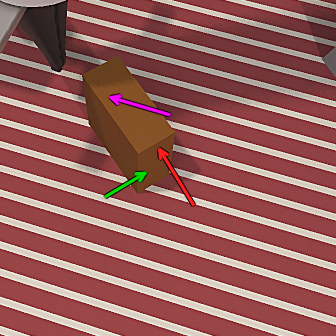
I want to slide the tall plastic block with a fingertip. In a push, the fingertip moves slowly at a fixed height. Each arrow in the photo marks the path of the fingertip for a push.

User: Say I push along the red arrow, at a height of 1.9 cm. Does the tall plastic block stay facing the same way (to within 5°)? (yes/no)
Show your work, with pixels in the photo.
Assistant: The push goes from (193, 204) to (159, 149).
In the photo, it goes mostly up.
The center of mass is at (127, 127). Projected to the push's height, it's at (127, 136).
The push's line passes right of the center of mass.
Pushing up, right of the center of mass, turns it counterclockwise.
Answer: no
